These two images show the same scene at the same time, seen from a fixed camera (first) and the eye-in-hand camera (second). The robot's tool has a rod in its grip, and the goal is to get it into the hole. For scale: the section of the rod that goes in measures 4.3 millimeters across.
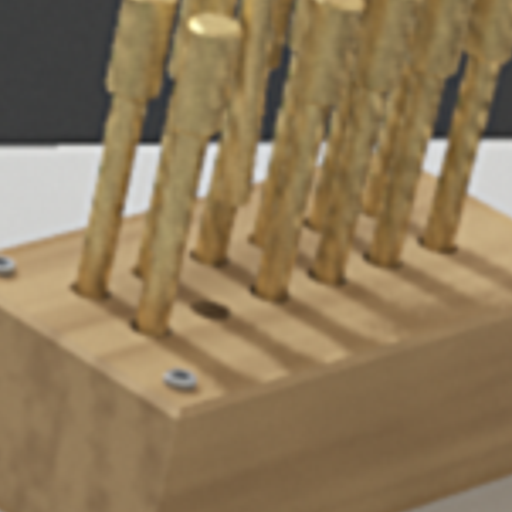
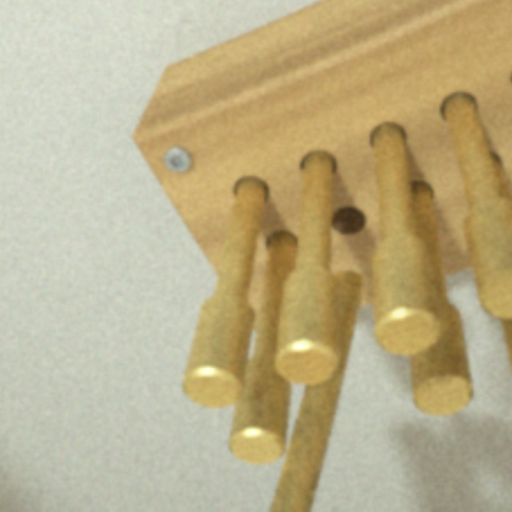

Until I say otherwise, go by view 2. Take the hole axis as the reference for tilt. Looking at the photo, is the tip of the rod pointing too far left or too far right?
It's pointing too far right.

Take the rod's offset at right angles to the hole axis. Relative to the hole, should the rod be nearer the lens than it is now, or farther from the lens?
Farther

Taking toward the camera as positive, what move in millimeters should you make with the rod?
-0.8 mm

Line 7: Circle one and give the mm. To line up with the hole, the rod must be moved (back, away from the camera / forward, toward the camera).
Back, away from the camera, 0.8 mm

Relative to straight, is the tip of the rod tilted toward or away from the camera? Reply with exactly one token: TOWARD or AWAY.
TOWARD
